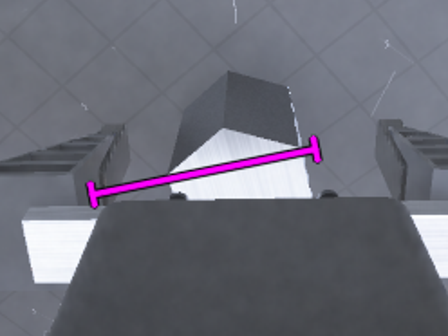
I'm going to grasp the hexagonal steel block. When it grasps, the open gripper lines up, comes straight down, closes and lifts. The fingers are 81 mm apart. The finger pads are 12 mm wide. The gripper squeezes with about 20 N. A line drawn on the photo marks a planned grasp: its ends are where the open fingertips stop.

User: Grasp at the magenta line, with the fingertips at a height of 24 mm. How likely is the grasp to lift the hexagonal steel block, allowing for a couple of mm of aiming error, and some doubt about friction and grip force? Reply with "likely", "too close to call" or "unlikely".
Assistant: likely
